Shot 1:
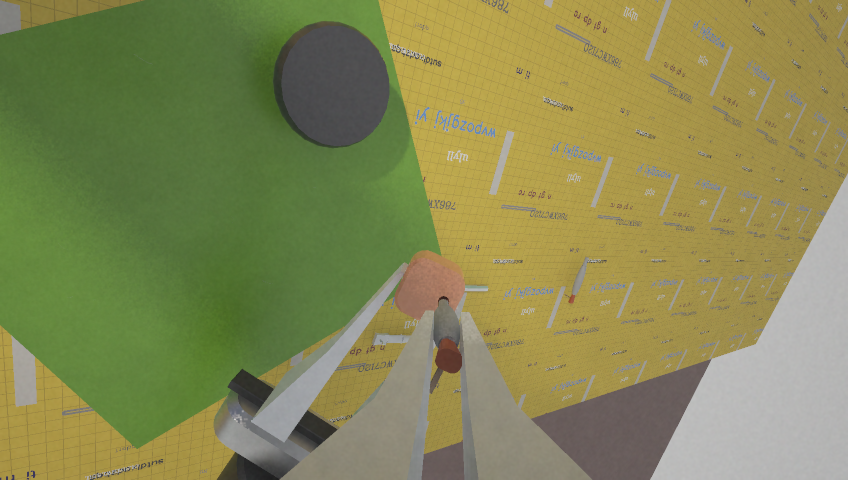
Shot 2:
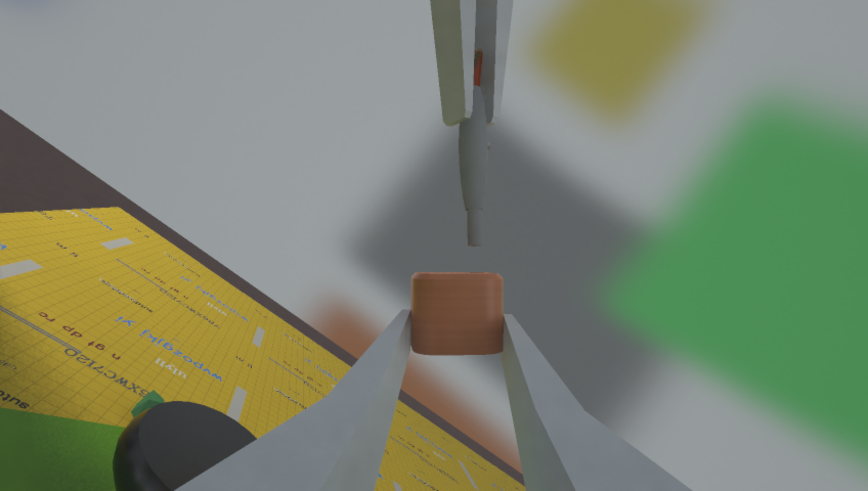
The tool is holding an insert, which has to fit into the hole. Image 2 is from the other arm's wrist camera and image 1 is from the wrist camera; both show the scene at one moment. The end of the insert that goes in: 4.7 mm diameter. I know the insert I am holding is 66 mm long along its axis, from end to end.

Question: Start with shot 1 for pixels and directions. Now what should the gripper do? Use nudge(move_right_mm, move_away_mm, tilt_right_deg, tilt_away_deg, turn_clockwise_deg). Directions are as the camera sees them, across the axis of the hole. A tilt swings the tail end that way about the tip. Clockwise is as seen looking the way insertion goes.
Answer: nudge(0.1, 1.4, -2, 4, 0)
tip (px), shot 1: (443, 304)
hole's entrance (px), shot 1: (443, 301)
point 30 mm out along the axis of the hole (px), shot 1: (443, 324)
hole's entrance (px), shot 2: (477, 272)
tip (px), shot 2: (474, 245)
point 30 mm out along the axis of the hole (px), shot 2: (477, 181)
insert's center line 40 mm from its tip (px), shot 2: (473, 128)
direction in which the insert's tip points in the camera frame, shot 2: [0.00, 0.99, -0.11]
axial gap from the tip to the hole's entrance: 8.9 mm
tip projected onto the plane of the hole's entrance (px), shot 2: (474, 272)
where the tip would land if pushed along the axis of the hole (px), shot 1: (443, 298)
